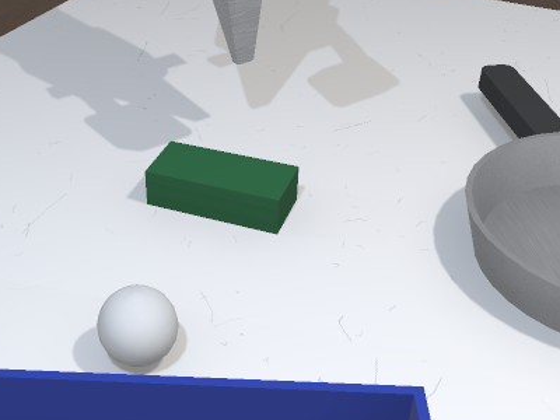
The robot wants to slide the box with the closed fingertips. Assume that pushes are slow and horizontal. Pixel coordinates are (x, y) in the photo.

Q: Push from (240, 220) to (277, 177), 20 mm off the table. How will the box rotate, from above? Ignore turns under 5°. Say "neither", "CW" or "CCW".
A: CCW
